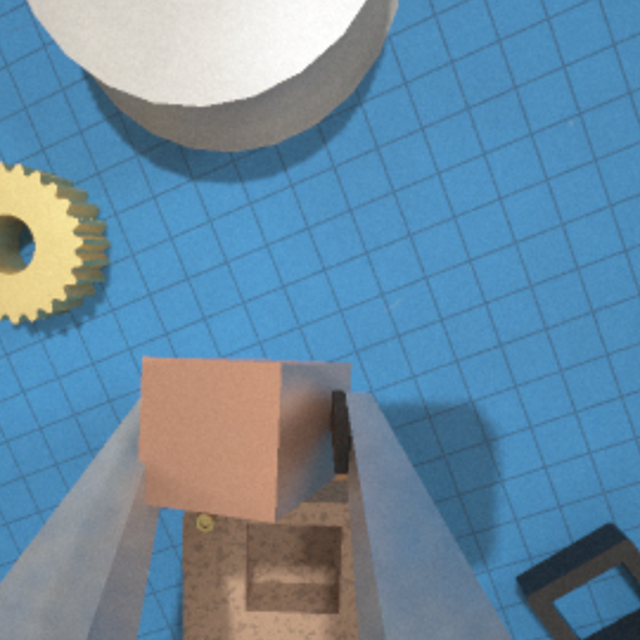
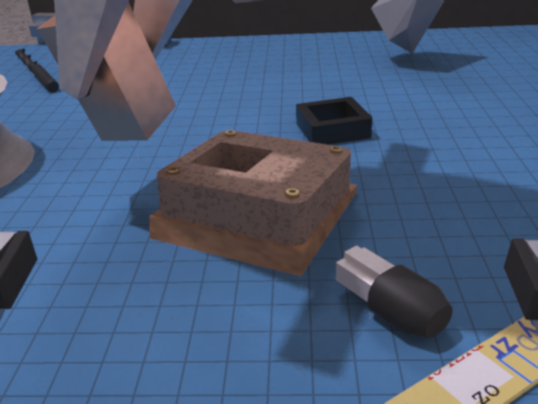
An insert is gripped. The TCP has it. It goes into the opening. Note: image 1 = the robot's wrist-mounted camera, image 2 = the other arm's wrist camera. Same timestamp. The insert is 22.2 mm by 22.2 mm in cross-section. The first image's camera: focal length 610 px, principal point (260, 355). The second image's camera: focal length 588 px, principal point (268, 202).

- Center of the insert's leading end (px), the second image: (139, 123)
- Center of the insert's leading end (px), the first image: (298, 412)
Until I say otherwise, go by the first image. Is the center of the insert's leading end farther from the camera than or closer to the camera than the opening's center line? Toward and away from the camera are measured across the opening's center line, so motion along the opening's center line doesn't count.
Closer
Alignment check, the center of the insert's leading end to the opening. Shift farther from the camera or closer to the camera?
Farther
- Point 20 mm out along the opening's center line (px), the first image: (294, 618)
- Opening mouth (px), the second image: (232, 156)
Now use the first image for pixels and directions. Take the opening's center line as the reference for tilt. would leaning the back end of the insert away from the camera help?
yes
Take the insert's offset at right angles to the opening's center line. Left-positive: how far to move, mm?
2.7 mm
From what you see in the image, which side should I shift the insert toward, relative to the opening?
The left
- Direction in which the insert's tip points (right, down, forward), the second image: [0.29, 0.74, 0.60]
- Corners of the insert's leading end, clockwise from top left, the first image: (253, 358), (351, 363), (347, 468), (249, 458)
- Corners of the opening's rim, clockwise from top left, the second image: (189, 162), (220, 142), (273, 150), (245, 172)
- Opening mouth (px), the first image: (293, 569)
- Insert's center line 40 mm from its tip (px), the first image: (224, 431)
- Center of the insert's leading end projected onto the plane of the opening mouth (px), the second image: (141, 140)
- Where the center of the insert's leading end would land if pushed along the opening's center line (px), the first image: (298, 404)
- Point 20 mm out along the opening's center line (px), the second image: (230, 103)
